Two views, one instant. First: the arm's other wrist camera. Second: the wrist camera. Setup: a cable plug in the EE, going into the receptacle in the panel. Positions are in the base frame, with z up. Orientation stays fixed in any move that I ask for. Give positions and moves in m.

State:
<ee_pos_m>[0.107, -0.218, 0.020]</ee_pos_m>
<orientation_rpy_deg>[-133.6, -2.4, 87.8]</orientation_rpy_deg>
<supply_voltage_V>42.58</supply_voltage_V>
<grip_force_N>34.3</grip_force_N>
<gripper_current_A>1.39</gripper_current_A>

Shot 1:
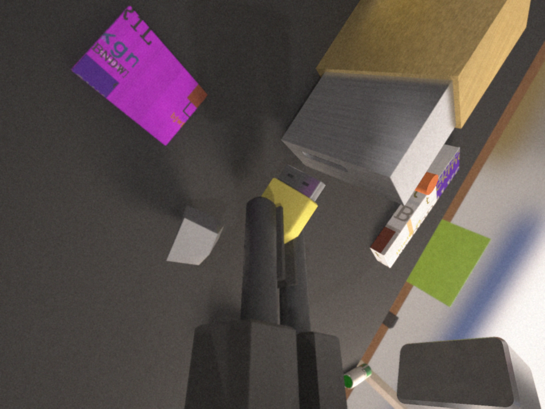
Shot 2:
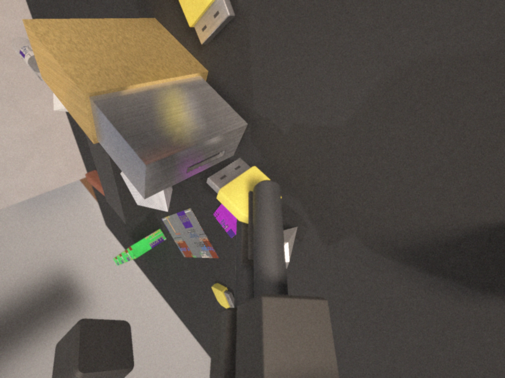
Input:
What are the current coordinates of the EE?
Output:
[0.107, -0.218, 0.020]
